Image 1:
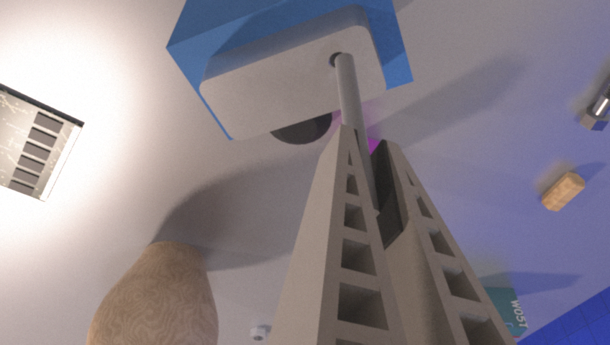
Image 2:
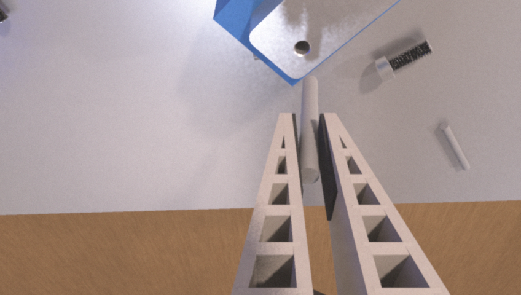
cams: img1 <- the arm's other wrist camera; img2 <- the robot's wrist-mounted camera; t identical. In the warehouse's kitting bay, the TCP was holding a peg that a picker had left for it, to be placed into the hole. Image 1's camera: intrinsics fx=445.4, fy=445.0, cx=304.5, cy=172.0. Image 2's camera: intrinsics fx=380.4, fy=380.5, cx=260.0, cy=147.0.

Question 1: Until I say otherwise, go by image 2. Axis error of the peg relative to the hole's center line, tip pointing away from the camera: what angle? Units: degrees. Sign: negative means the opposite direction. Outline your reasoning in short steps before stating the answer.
Tip at (309, 82)
50 mm back along its center line: (308, 163)
If it were straight, that would be at (325, 180)
The difference has a component of 17.5 px toward the camera
At about 2.25 px/mm, that's 17.5 / 2.25 = 7.8 mm
Its tail end leans asin(7.8 / 50) = 9° that way, so its tip points away from the camera
So: 9

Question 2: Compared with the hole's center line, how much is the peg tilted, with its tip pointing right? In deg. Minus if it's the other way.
5

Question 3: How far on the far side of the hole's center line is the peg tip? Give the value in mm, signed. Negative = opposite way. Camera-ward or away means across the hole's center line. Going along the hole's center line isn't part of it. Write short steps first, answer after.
Image 2: tip at (309, 82), hole at (302, 48)
Image 1: tip at (344, 60), hole at (338, 61)
Let g be the gap along the axis, d the offset away from image 2's camera, and s the offset to the right in image 2
s ≈ 1.0 mm
In image 2 it looks 13.3 mm out along the axis: 0.51 g + 0.86 d - 0.01 s = 13.3
In image 1 it looks 0.0 mm out along the axis: 0.52 g - 0.81 d - 0.29 s = 0.0
Solving: g = 12.8 mm, d = 7.9 mm
So: 7.9
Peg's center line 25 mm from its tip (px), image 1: (353, 120)
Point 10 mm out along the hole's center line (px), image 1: (340, 77)
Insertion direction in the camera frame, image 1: [0.00, -0.71, 0.71]
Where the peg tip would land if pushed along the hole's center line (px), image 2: (307, 64)
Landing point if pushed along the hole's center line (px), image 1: (341, 40)

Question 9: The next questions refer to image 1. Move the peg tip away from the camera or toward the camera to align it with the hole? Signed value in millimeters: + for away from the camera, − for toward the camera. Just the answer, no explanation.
7.7

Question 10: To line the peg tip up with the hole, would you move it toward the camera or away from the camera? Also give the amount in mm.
Away, 7.7 mm
